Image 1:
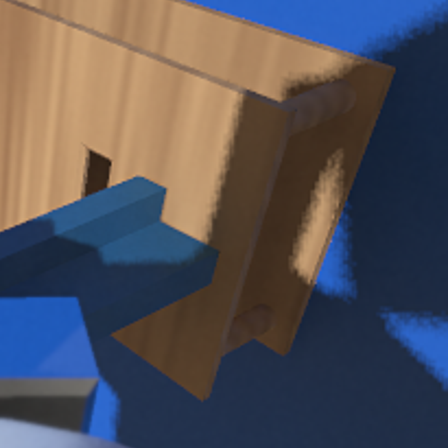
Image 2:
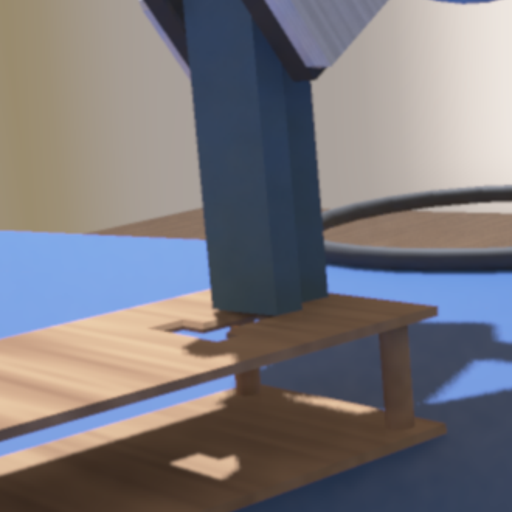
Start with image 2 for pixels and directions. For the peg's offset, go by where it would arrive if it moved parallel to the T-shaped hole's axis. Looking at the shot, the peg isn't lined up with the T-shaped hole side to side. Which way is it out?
Right
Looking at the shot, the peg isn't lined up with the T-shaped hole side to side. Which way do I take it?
Left
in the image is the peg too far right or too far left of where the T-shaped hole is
too far right
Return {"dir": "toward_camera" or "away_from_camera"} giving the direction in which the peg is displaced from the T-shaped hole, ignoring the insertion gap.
{"dir": "away_from_camera"}
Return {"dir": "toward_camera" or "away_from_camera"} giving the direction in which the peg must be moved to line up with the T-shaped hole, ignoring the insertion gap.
{"dir": "toward_camera"}
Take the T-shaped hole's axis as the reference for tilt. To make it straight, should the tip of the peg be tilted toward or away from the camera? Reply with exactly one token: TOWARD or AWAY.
AWAY
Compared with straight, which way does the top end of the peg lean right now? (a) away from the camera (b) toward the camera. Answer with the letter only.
a
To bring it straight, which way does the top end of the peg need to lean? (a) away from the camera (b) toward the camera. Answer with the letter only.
b
